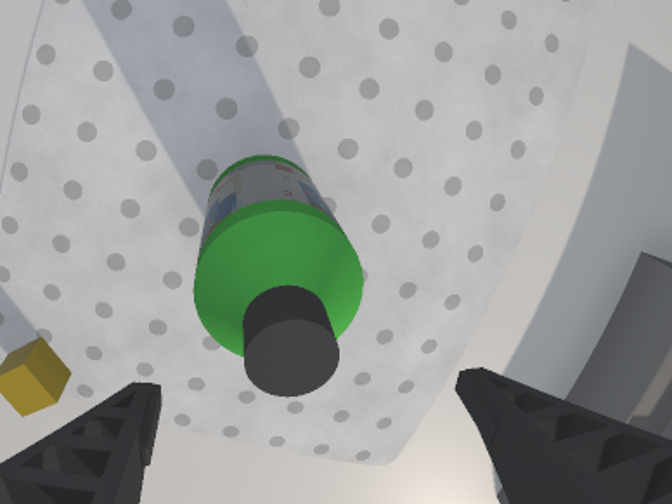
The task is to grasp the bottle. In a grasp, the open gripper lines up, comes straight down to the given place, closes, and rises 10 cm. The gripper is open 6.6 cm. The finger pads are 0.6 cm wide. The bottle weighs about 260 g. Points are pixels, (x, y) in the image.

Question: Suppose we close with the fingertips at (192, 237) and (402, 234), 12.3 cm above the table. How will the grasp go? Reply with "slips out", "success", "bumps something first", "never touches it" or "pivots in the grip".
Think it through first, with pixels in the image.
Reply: Way in: clear.
Between the pads: nothing. They close 1.4 cm to the side of it.
Answer: never touches it
